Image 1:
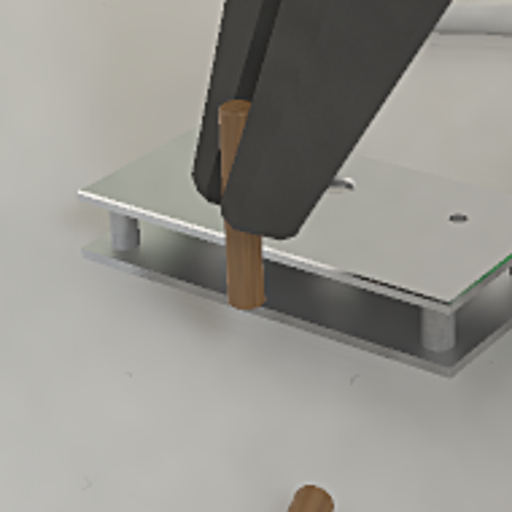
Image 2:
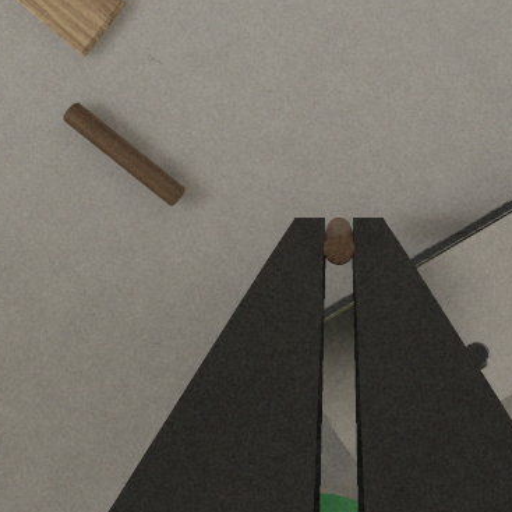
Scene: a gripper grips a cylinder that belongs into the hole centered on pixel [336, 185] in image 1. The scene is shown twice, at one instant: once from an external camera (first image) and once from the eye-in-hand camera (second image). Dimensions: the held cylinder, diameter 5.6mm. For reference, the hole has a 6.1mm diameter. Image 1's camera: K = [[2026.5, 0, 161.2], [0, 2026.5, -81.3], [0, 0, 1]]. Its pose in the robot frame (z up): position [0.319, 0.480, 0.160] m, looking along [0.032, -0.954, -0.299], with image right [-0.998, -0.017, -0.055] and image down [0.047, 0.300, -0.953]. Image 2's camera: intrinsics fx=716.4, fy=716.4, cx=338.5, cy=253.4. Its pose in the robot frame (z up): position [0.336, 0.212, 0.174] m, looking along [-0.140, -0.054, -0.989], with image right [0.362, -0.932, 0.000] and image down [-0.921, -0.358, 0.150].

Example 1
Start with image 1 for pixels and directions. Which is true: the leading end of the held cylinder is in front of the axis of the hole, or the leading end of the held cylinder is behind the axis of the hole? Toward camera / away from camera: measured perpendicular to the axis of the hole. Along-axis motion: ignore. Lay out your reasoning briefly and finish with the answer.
Image 1: leading end at (246, 302), hole at (336, 185)
Image 2: leading end at (339, 229), hole at (475, 356)
Let g be the gap along the axis, d the offset away from image 1's camera, and s the offset to the right in image 1
s ≈ -15.0 mm
In image 1 it looks -17.3 mm out along the axis: 0.91 g + 0.42 d + 0.01 s = -17.3
In image 2 it looks -39.6 mm out along the axis: 0.34 g + 0.78 d + 0.53 s = -39.6
Solving: g = -0.1 mm, d = -40.5 mm
So: in front
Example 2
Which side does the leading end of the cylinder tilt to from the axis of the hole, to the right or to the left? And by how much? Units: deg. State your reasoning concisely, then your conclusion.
Leading end at (246, 302)
30 mm back along its center line: (237, 118)
If it were straight, that would be at (237, 118)
The difference has a component of 0.0 px to the left
At about 6.83 px/mm, that's 0.0 / 6.83 = 0.0 mm
Its rear end leans asin(0.0 / 30) = 0° that way
So: 0°
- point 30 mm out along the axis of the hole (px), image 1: (330, 19)
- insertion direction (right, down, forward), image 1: [0.05, 0.95, 0.30]
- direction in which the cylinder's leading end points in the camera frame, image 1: [0.05, 0.95, 0.30]
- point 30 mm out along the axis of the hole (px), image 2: (505, 402)
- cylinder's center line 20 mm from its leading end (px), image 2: (339, 241)
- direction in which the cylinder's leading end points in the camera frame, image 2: [0.00, -0.15, 0.99]
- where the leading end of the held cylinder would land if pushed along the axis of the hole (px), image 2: (339, 229)
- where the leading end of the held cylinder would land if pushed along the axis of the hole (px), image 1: (246, 303)
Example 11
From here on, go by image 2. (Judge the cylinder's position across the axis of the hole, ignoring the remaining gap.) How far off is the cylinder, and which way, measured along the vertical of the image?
29.6 mm toward the top
